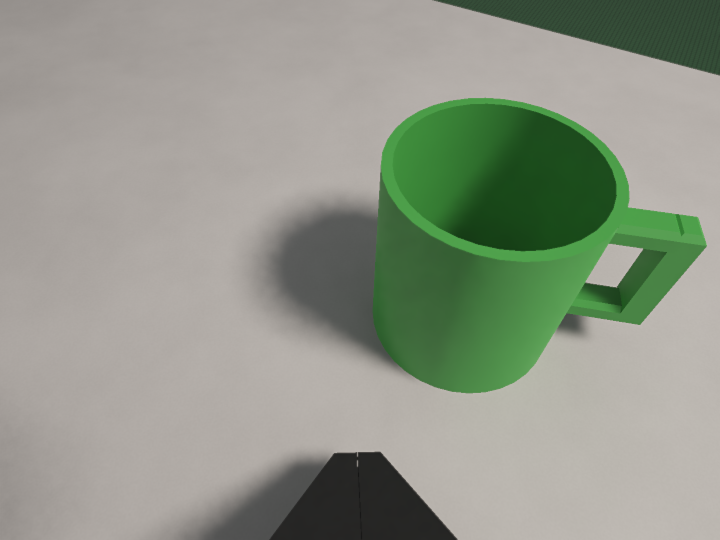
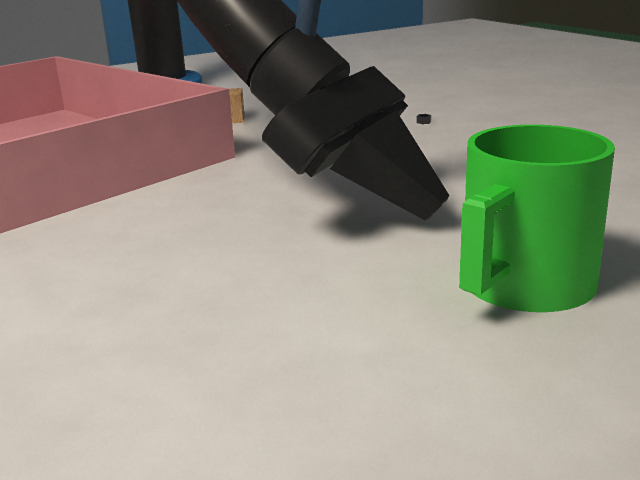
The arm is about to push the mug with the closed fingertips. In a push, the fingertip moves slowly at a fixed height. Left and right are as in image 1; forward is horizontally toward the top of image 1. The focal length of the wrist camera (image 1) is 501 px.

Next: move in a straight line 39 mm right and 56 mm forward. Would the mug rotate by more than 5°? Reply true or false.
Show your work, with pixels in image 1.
The push goes from [357, 475] to [461, 321].
In image 1, it goes mostly up.
The center of mass is at [490, 265]. Projected to the push's height, it's at [480, 293].
The push's line passes through the center of mass.
Pushing up, through the center of mass, slides it with almost no turn.
Answer: false
